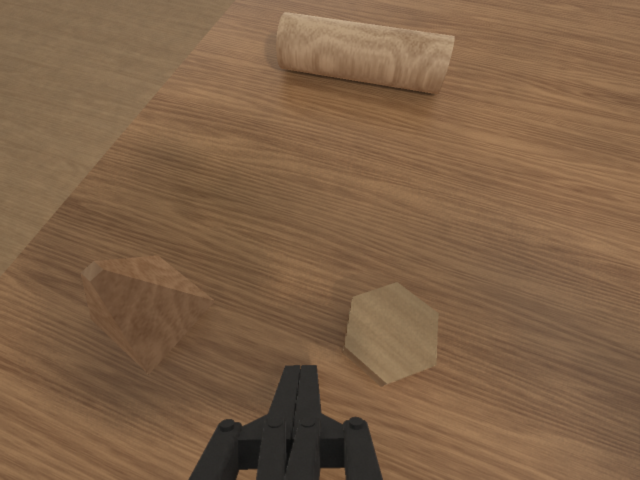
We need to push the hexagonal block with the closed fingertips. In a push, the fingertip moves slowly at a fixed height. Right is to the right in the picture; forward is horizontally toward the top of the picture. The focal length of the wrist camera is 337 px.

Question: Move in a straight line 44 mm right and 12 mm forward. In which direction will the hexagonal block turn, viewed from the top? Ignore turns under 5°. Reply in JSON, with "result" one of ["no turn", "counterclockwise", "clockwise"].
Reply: {"result": "counterclockwise"}

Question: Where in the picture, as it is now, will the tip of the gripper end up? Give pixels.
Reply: (394, 348)

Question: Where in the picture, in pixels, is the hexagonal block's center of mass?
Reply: (389, 333)

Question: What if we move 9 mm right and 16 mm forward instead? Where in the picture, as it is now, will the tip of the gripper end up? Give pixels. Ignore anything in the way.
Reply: (321, 339)
